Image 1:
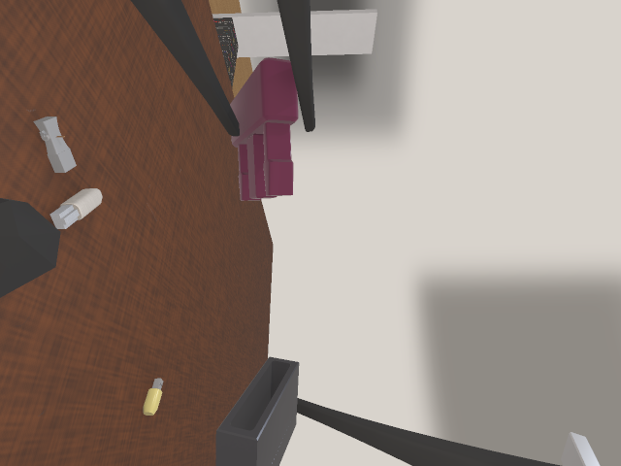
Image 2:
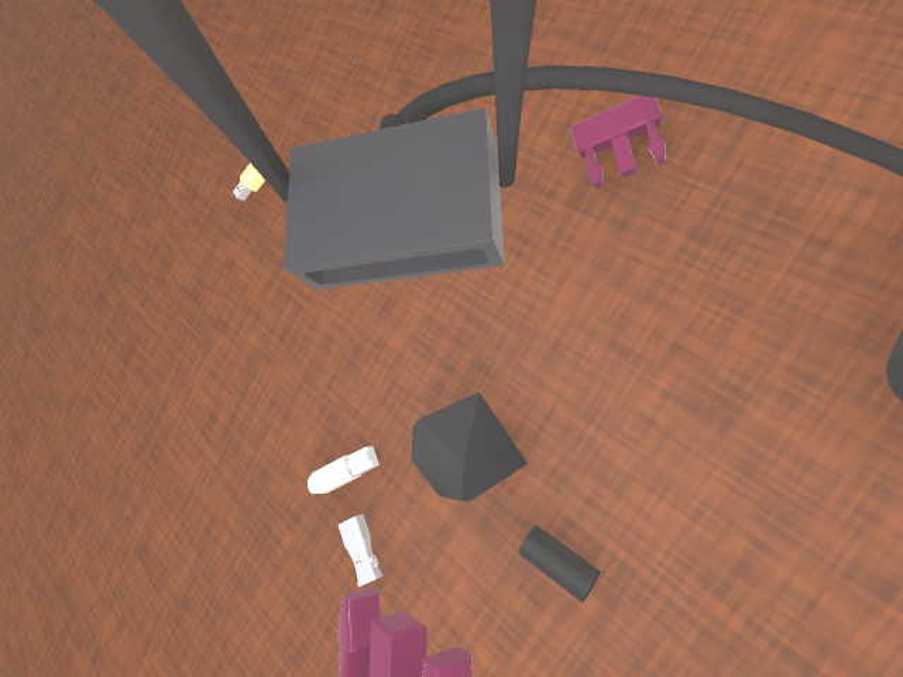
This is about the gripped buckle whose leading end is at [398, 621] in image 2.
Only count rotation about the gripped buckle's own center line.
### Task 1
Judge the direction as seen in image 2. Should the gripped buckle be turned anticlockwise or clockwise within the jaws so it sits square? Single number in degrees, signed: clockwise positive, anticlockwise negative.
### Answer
-30.5
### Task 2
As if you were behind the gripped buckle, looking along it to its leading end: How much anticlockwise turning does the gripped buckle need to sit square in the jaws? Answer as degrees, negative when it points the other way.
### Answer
-30.5
